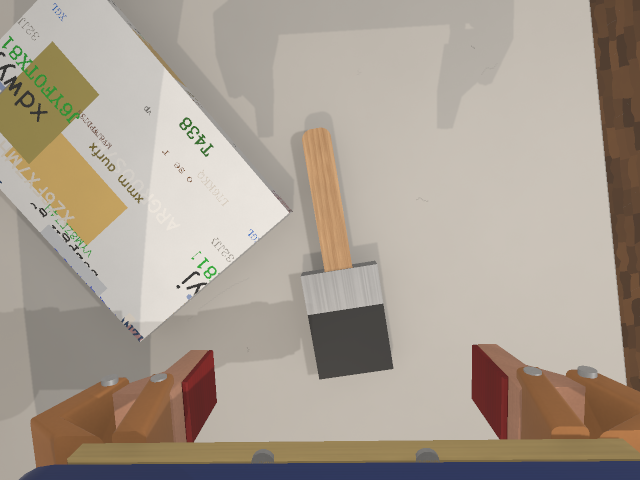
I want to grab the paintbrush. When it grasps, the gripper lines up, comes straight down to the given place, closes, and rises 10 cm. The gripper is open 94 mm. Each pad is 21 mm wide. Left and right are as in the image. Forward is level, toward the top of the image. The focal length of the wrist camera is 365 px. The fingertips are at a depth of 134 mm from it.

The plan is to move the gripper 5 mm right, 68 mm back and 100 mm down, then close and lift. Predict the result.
The fingers miss it, and close on air.

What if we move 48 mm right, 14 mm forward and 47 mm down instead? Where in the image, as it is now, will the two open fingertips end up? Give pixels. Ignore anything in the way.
[342, 304] and [538, 299]

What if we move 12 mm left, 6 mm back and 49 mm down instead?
[224, 340] and [410, 336]
